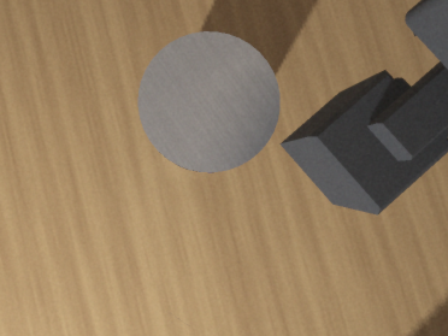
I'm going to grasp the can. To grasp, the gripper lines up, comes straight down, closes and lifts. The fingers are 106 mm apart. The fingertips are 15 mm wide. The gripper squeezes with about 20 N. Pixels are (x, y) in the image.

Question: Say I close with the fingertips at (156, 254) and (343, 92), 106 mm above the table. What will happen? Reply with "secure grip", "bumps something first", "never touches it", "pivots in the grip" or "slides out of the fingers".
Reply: slides out of the fingers
